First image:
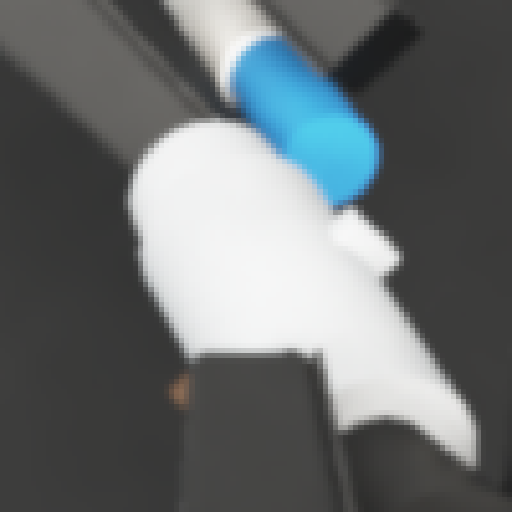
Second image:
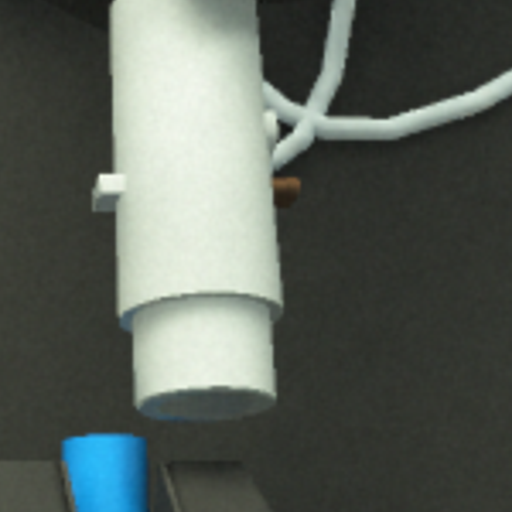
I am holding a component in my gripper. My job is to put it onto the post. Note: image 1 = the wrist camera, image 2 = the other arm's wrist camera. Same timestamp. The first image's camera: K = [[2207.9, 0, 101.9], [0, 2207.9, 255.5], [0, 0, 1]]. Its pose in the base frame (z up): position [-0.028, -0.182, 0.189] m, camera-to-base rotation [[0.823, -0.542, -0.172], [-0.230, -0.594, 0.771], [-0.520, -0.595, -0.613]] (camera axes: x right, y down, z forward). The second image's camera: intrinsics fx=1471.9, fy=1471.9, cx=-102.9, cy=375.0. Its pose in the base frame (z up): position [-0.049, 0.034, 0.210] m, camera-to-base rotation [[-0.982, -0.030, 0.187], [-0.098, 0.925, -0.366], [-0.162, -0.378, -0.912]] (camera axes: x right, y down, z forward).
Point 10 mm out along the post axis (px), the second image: [102, 352]
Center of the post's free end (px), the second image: [104, 441]
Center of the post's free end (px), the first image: [329, 161]
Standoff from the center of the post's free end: 2.4 mm

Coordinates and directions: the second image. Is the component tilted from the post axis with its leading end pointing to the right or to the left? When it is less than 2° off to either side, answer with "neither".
neither
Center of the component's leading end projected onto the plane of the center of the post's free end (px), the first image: [200, 180]
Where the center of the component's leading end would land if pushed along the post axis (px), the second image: [206, 429]

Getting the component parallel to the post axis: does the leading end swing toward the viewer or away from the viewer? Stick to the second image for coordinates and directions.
Away

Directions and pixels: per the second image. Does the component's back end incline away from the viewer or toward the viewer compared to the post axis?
Away

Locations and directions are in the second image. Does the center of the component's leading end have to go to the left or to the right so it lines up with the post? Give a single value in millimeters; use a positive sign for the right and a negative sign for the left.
-10.8

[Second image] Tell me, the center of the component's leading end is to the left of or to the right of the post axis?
Right
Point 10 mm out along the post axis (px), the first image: [360, 205]
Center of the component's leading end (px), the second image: [205, 406]

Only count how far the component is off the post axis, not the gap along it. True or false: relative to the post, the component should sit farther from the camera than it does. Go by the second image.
True
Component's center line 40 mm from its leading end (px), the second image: [185, 60]
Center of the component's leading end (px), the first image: [206, 191]
